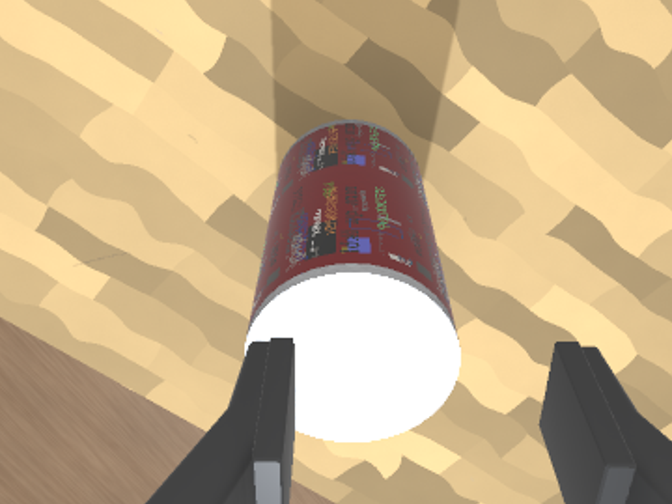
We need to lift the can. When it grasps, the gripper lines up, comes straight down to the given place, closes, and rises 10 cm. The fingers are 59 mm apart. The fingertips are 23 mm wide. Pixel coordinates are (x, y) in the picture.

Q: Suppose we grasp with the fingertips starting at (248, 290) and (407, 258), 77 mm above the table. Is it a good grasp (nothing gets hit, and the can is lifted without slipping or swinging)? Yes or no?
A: No
